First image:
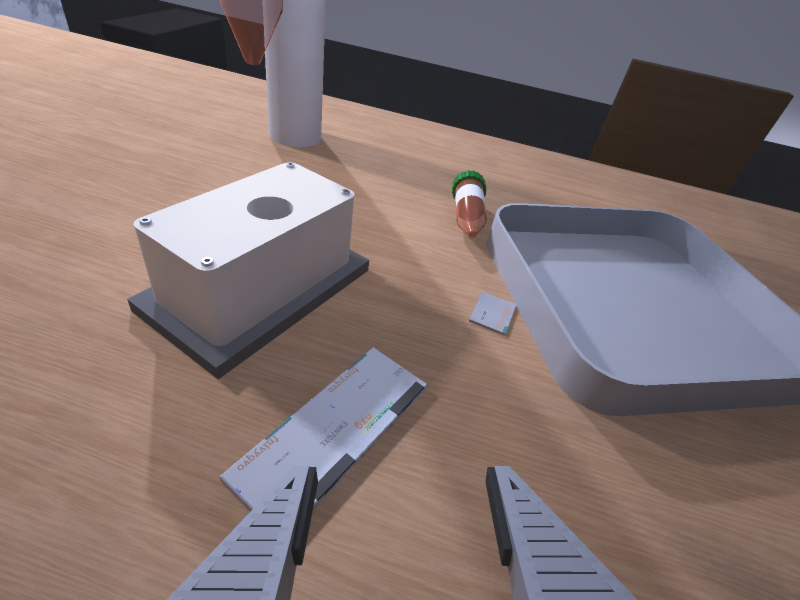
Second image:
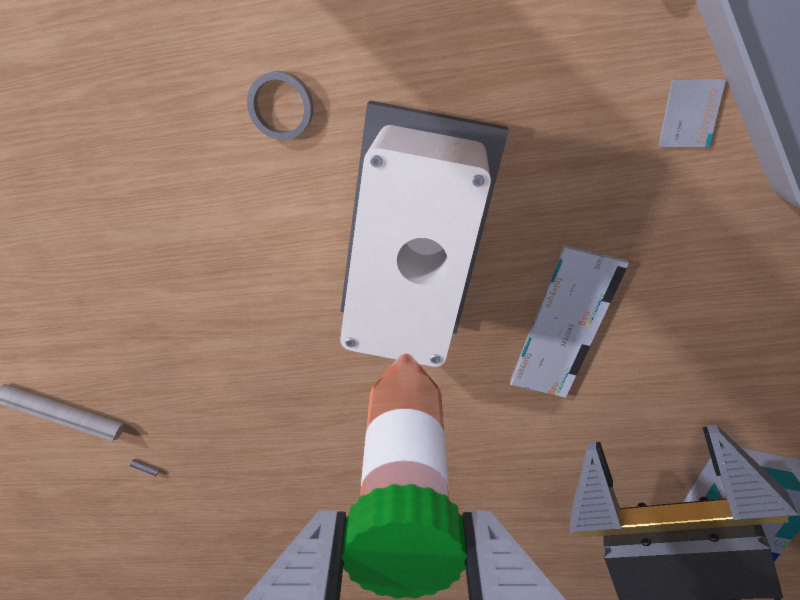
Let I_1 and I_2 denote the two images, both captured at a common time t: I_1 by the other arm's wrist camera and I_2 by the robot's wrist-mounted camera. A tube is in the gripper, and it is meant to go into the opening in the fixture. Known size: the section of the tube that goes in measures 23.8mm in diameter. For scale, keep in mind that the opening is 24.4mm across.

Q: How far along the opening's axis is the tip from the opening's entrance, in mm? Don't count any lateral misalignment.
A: 73 mm

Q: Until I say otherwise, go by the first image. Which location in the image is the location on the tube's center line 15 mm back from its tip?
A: (252, 23)

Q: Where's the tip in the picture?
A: (252, 62)

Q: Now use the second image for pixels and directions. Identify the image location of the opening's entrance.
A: (422, 261)

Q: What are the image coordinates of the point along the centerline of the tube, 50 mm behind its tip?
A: (405, 466)

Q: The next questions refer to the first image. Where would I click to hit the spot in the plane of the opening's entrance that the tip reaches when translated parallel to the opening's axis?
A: (262, 211)

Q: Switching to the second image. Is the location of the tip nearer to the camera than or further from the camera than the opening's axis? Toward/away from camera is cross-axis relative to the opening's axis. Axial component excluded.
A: further

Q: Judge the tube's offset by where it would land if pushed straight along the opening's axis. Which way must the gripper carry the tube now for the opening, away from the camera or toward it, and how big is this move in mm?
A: Toward the camera, 6 mm.

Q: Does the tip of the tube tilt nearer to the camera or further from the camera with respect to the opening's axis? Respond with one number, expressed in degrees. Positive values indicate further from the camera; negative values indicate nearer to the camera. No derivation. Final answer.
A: -1.0

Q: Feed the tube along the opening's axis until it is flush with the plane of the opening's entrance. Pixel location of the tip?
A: (419, 272)

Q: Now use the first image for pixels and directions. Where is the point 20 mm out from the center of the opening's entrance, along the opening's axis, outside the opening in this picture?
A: (268, 173)

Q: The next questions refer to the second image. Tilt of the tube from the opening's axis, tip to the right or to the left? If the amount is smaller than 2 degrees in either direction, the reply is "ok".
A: left

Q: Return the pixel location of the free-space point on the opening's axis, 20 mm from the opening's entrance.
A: (419, 280)

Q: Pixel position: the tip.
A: (406, 360)

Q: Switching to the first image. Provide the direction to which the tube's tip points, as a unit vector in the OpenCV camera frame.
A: [-0.21, 0.70, 0.68]

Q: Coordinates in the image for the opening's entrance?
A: (270, 207)

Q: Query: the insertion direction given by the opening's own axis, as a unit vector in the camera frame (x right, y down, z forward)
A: [-0.14, 0.75, 0.65]

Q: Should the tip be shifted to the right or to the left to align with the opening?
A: right
